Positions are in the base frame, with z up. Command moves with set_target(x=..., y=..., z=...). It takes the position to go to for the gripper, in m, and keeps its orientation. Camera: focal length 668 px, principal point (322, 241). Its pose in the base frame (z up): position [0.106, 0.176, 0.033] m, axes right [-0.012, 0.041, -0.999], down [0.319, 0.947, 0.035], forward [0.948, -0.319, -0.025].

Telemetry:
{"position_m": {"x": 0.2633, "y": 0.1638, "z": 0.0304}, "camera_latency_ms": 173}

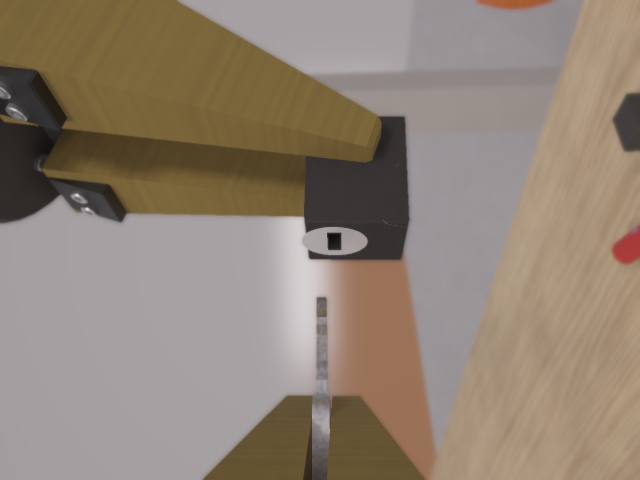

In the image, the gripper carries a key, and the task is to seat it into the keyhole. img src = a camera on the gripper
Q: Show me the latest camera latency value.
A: 173 ms
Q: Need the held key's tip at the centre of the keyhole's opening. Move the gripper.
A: set_target(x=0.2515, y=0.1536, z=0.0273)
